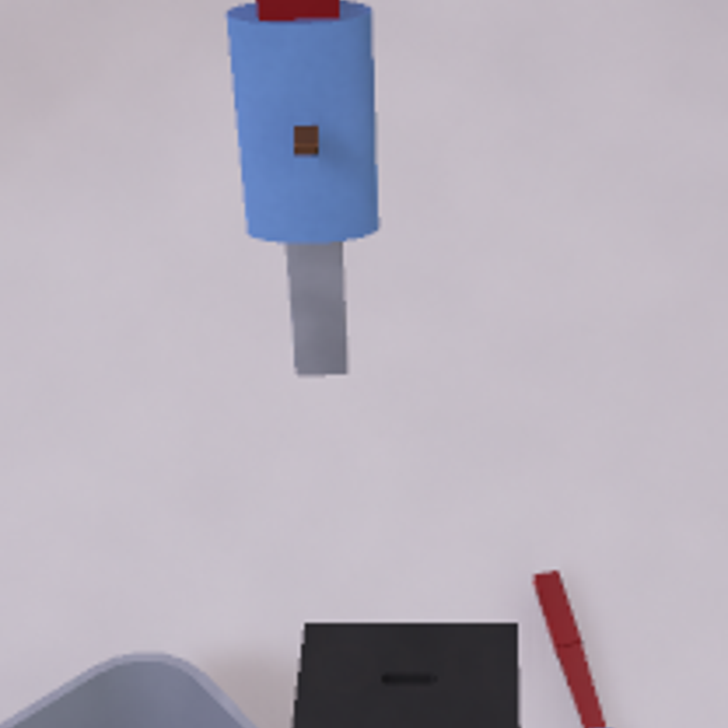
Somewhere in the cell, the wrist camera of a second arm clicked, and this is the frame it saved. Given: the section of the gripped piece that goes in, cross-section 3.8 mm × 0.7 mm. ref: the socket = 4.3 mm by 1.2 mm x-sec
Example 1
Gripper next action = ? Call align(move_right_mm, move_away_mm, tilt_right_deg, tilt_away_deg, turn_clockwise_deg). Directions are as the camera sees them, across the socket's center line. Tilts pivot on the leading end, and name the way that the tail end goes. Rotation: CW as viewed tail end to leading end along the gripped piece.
align(5.5, -0.4, 0, 10, 4)
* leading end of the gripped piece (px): x=322, y=372
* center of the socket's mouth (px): x=408, y=678
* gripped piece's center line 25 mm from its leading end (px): x=302, y=55
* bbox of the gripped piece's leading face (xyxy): [295, 368, 349, 376]
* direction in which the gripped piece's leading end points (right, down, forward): [-0.01, 0.70, 0.71]
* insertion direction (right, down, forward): [0.00, 0.81, 0.59]
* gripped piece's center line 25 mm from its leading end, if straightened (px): x=302, y=25
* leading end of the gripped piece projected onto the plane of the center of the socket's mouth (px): x=339, y=678
